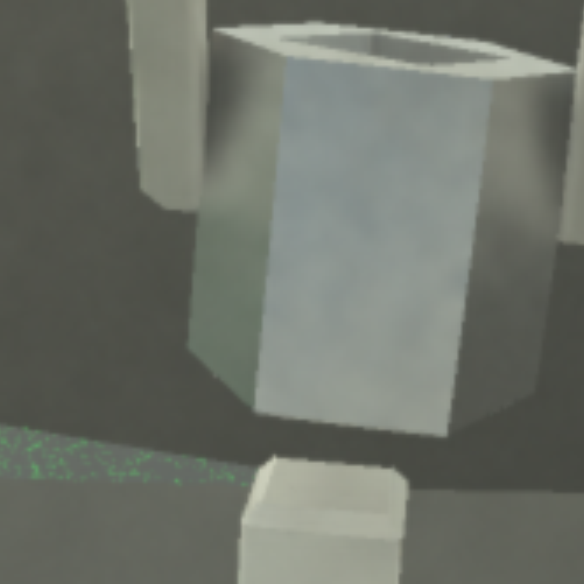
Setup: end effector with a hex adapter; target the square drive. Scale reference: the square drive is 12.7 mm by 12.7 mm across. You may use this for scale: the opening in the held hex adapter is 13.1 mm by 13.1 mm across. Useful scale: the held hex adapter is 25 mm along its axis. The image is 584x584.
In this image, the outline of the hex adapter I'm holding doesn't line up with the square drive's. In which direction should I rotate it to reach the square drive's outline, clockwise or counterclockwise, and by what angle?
Counterclockwise, 29.9°.
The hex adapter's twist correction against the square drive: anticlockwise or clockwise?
The twist correction is anticlockwise.
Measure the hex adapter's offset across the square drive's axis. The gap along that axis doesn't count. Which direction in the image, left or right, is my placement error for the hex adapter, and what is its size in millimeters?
Right, 2 mm
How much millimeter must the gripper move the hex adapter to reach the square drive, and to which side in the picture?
2 mm to the left
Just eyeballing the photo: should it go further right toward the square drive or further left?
It should go further left.
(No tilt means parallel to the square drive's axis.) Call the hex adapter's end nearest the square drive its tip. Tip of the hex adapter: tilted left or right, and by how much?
Left by 2.1°
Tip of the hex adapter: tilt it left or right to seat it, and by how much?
Right by 2.1°
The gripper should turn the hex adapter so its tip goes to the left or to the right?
So the tip goes to the right.
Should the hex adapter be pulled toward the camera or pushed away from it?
pushed
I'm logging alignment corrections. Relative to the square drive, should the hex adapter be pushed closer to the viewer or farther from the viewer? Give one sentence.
It should be pushed farther from the viewer.
